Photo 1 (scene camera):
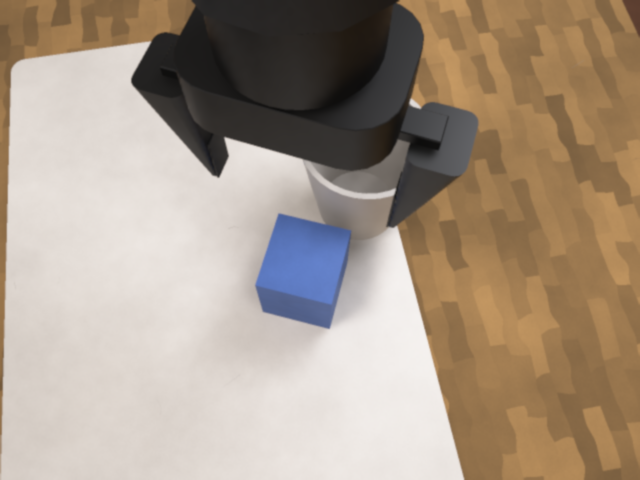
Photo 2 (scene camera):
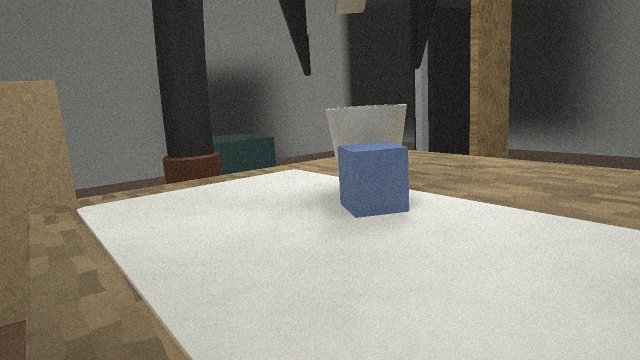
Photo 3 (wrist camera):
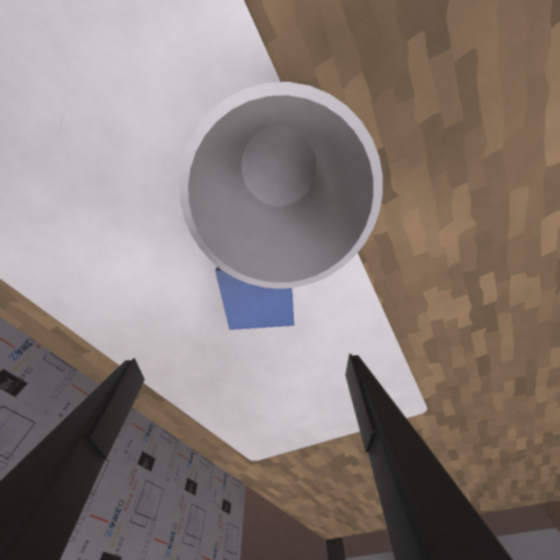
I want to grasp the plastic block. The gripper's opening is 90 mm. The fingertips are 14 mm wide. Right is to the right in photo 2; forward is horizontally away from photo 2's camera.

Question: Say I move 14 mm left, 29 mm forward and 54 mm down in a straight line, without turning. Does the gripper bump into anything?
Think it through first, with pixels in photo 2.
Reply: Path of the gripper's tip: (362, 72) to (346, 133)
Height above the table: 117 mm to 63 mm
After 39 mm, a finger hits the cup at (397, 105).
Answer: Yes.
